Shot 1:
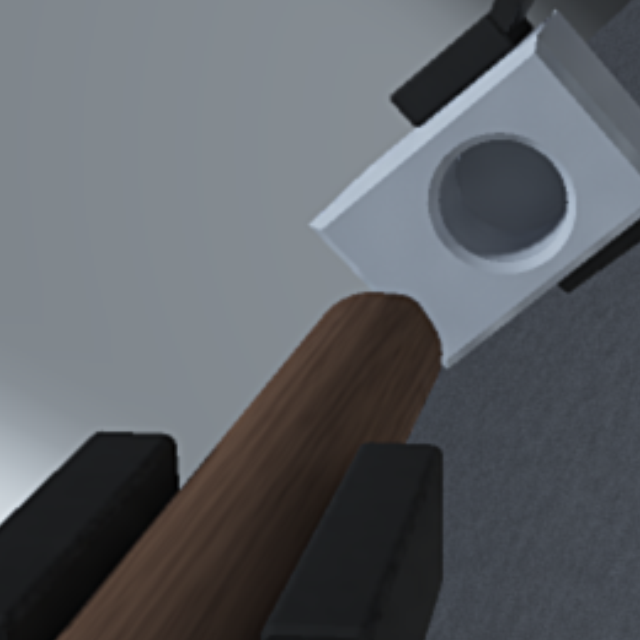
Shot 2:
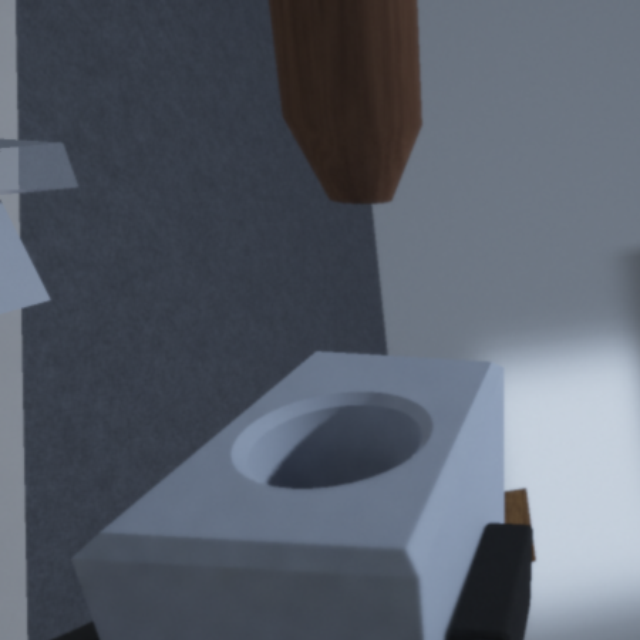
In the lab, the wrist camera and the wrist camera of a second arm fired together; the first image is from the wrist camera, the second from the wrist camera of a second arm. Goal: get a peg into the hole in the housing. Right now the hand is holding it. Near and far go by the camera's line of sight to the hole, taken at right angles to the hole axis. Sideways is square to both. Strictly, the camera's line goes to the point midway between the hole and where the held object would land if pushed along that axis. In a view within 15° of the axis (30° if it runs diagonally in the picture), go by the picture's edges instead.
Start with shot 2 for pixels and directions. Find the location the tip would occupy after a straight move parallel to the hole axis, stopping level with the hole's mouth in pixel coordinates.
[378, 389]
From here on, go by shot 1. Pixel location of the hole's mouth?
[502, 204]
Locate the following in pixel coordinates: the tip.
[398, 320]
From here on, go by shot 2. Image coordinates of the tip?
[361, 199]
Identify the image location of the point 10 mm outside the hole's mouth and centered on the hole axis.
[329, 366]
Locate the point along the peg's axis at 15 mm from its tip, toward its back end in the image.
[352, 81]
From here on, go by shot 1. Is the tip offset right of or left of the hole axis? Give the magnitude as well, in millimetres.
5.5 mm left
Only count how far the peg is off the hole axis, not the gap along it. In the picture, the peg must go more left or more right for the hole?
More right
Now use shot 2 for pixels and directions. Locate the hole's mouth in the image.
[338, 433]
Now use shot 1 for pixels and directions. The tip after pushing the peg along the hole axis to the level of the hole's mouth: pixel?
[440, 249]
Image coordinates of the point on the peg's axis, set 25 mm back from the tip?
[342, 406]
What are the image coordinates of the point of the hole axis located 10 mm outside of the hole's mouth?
[493, 223]
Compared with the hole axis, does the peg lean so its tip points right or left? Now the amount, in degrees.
1 deg right
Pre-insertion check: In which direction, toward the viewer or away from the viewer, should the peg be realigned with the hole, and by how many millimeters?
Toward the viewer, 12.2 mm
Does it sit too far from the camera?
Yes.
